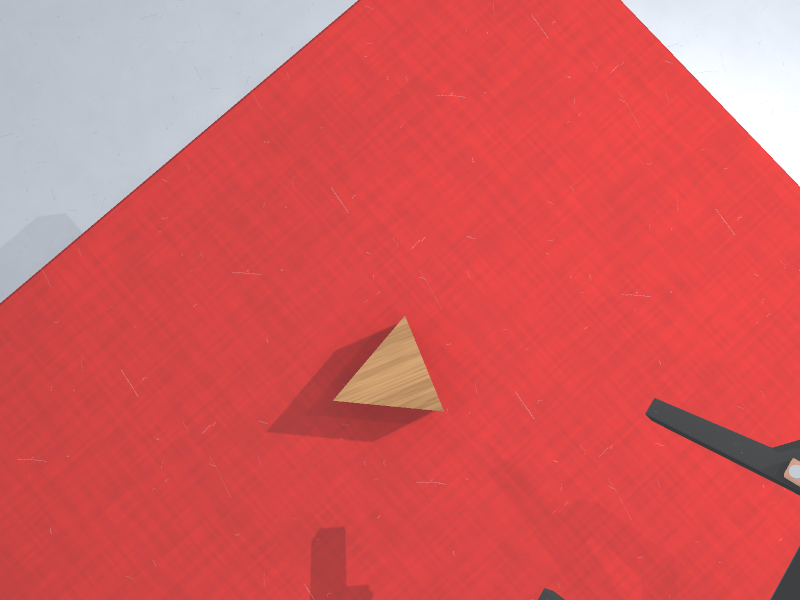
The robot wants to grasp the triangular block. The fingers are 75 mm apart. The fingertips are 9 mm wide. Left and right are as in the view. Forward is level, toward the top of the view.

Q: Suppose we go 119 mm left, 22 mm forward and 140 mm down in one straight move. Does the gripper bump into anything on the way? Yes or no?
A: Yes
